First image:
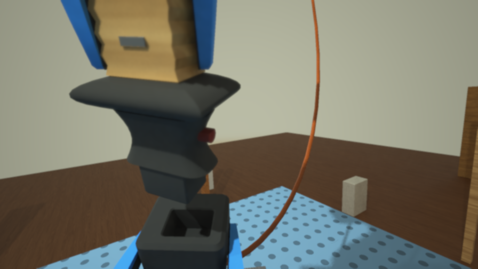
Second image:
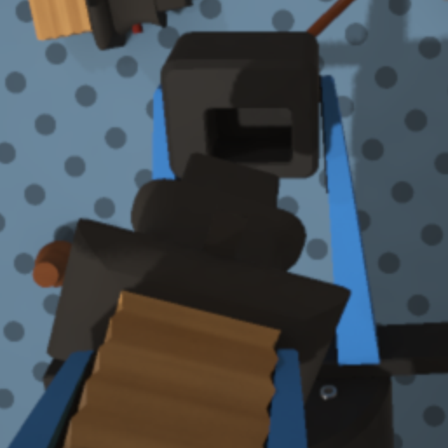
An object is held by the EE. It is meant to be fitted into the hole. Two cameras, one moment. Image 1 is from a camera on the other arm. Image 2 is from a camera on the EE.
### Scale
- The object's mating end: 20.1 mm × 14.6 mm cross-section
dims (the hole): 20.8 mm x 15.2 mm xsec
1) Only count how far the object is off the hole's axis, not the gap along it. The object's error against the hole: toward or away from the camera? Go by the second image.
Away
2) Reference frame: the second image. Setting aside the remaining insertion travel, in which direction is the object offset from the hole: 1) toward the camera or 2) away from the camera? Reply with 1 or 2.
2
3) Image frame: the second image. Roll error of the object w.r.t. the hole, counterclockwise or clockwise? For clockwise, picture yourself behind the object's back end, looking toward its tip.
Clockwise
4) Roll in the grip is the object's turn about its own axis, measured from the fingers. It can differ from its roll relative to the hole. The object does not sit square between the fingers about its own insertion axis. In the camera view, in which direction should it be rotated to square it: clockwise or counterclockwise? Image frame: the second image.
Counterclockwise
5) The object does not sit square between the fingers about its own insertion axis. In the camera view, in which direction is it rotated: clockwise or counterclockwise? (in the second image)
Clockwise
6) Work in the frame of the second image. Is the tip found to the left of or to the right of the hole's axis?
Left
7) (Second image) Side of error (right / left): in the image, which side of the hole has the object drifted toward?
Left
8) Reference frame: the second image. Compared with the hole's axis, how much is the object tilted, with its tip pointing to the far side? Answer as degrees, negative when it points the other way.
0
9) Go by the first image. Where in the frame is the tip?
[176, 186]
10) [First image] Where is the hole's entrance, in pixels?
[189, 221]
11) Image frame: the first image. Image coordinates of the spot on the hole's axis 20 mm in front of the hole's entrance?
[184, 187]
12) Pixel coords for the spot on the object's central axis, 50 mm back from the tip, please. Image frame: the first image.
[154, 58]
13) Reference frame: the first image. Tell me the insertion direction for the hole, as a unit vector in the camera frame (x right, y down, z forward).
[0.00, 0.89, 0.46]
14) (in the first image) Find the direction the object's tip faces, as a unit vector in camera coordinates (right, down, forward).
[0.00, 0.89, 0.46]
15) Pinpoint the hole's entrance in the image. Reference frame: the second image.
[249, 137]
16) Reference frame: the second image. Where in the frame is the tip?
[228, 189]
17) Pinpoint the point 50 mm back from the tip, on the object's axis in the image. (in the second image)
[185, 369]
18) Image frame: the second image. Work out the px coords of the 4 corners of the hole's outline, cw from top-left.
[205, 109], [291, 109], [292, 163], [209, 164]
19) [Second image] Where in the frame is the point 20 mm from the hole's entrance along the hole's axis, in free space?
[240, 181]
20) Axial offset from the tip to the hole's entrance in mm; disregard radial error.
21 mm
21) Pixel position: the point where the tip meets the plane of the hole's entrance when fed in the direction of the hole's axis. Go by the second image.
[239, 141]
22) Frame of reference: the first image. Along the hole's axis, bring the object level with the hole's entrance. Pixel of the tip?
[183, 223]
